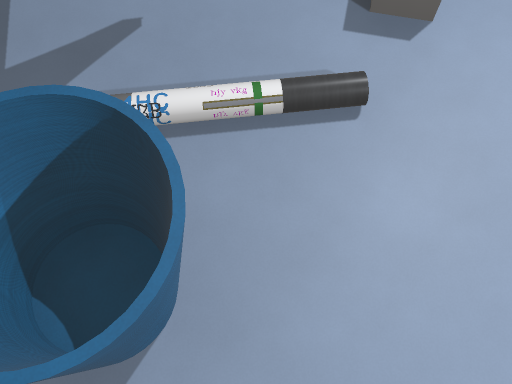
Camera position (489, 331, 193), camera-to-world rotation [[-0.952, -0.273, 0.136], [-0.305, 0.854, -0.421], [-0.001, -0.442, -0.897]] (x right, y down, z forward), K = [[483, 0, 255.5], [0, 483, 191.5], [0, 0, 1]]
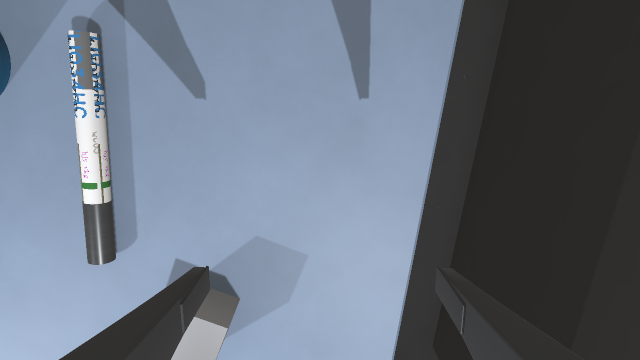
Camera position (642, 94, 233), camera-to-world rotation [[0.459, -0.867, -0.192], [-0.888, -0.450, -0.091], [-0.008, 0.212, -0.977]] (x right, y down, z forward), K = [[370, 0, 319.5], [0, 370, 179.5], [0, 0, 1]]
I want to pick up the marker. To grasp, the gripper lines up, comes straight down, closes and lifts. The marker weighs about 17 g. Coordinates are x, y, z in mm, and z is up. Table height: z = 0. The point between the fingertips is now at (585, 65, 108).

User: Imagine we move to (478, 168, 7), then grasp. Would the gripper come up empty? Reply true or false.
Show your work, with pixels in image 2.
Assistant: Open fingertips: (48, 272) and (172, 272)
Their height above the table: 7 mm
Way in: clear.
Between the pads: nothing. They close 4 mm to the side of it.
Answer: true

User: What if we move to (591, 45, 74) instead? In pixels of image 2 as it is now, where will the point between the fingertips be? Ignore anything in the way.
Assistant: (365, 250)

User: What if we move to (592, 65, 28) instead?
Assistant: (328, 202)
